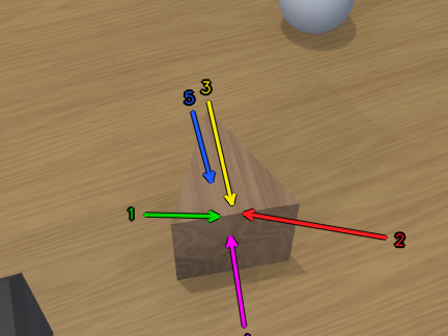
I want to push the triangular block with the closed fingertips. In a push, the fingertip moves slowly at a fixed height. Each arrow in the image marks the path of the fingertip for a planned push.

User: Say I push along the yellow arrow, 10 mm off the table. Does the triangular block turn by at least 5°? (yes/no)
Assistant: yes
